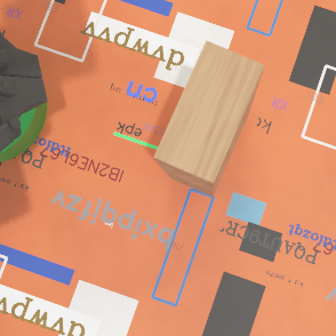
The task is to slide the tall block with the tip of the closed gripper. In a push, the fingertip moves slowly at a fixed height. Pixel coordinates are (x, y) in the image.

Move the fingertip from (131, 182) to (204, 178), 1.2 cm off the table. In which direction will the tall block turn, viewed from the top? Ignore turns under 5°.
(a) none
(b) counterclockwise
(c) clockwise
b

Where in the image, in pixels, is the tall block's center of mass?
(210, 131)
